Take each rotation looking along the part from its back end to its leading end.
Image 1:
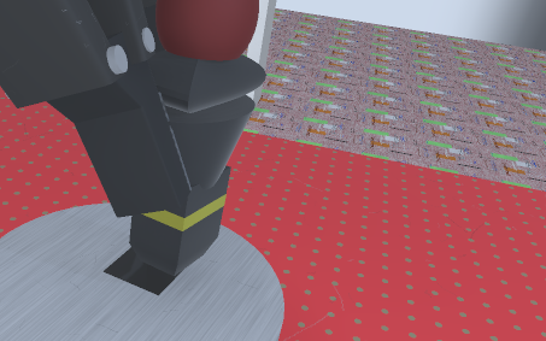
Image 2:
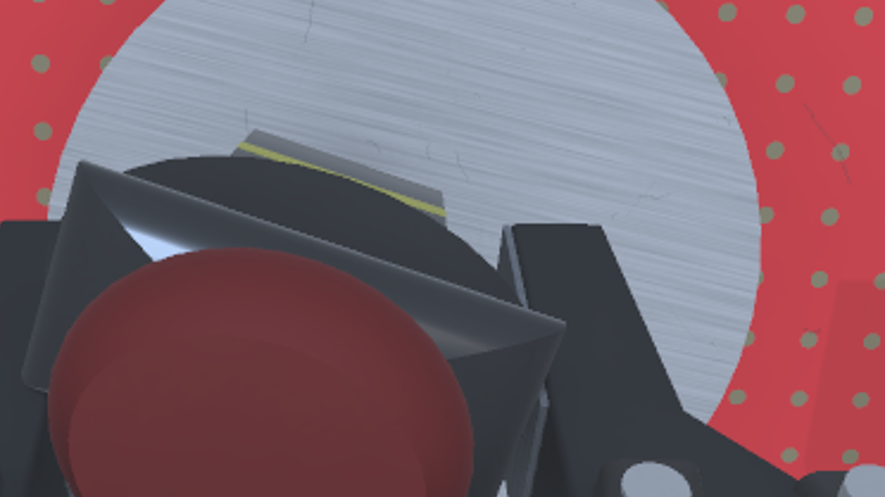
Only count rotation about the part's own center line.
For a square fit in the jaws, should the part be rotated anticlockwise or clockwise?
anticlockwise
